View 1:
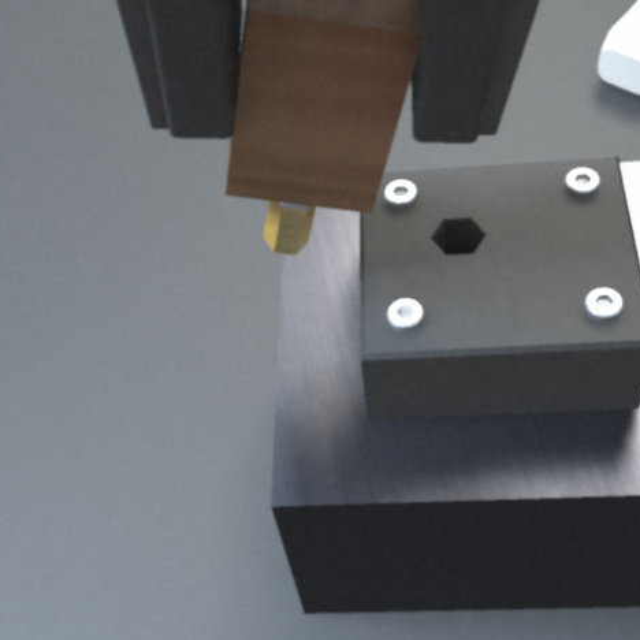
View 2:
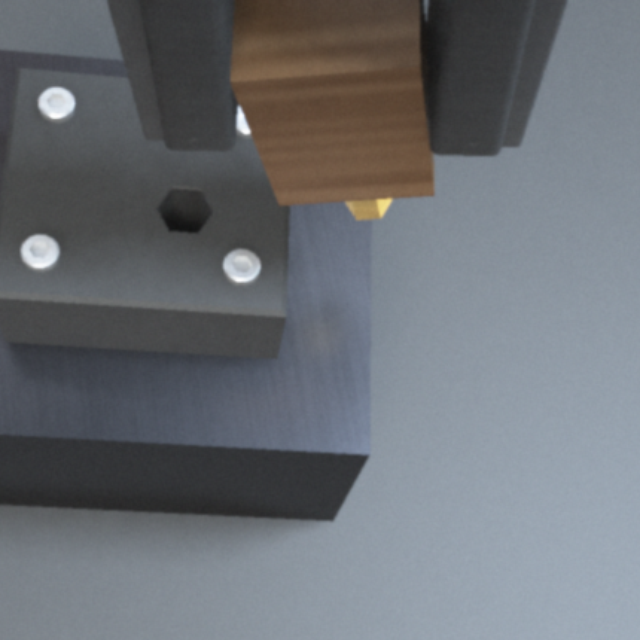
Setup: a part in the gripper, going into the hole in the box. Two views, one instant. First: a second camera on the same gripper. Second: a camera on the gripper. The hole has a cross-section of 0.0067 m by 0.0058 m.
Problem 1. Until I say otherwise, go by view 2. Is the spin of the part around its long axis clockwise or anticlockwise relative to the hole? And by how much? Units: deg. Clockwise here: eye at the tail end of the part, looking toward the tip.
0°
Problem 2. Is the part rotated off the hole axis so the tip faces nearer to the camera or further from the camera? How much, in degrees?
further, 4°
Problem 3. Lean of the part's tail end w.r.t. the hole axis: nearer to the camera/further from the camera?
nearer
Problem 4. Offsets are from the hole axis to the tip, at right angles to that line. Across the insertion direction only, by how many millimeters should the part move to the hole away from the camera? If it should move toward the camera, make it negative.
-4 mm
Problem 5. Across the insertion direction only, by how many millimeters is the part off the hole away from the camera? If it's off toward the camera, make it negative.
+4 mm
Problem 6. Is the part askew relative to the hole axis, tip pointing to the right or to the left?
right
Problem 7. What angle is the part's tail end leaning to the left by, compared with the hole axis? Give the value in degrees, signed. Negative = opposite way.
15
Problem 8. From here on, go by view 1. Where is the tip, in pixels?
(285, 240)
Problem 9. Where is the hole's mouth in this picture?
(458, 236)
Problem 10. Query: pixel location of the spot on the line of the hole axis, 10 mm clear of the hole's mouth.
(459, 178)
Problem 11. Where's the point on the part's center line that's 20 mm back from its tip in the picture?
(310, 112)
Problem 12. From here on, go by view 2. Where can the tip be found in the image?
(368, 201)
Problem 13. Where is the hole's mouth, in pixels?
(185, 209)
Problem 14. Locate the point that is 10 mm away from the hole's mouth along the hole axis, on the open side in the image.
(185, 164)
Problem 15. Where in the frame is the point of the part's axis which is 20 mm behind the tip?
(347, 109)
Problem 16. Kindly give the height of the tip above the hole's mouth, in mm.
3 mm
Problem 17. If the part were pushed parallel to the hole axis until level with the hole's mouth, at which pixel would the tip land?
(365, 212)
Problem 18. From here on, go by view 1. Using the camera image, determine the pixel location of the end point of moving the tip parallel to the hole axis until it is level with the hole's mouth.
(288, 254)
